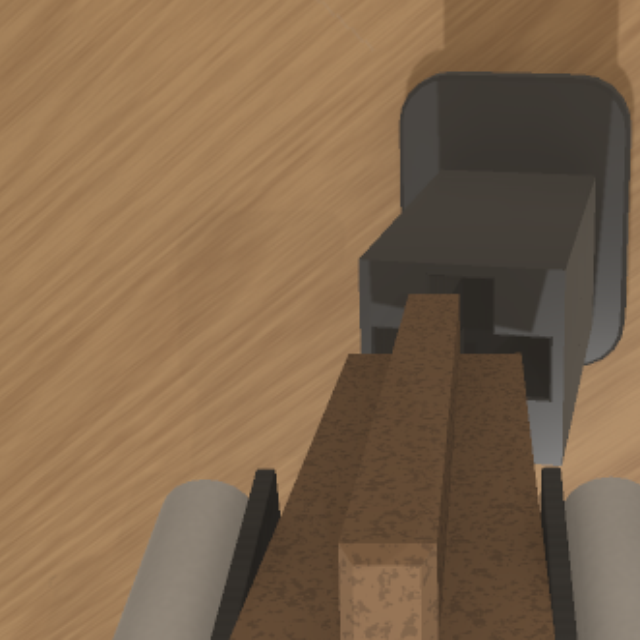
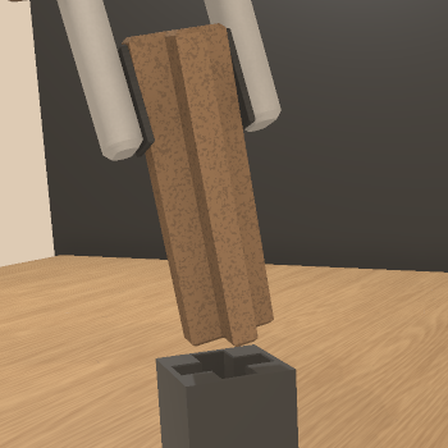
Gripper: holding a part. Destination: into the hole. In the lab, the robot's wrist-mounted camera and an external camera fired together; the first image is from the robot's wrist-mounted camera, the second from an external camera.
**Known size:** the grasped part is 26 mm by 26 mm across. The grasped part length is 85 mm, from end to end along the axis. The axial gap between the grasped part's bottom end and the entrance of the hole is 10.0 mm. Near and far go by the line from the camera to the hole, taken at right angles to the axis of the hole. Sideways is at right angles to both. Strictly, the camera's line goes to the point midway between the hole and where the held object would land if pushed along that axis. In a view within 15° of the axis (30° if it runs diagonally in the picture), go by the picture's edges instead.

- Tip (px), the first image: (435, 375)
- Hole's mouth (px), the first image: (460, 363)
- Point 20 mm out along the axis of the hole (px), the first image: (434, 417)
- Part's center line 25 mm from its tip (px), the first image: (427, 434)
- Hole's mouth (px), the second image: (223, 363)
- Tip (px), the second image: (230, 331)
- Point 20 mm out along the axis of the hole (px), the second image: (219, 298)
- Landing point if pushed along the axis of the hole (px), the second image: (231, 364)
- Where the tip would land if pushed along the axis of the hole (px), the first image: (448, 351)
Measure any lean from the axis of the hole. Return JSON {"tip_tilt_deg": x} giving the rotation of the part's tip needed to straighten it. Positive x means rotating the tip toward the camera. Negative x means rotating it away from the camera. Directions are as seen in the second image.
{"tip_tilt_deg": 9}
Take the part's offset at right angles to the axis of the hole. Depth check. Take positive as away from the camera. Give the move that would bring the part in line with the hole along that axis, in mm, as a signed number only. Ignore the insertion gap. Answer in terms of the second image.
+1
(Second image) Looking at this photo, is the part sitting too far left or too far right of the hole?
It's sitting too far right.
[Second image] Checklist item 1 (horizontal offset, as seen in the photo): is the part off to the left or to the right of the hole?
Right
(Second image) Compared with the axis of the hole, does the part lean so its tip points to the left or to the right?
Right
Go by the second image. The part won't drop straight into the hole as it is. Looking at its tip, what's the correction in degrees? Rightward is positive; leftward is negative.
-7°
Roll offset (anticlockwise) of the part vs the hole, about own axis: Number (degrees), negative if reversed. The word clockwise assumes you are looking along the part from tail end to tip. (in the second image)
1
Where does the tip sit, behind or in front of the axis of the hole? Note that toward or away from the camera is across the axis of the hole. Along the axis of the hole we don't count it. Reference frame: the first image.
In front
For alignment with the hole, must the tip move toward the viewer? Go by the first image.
No
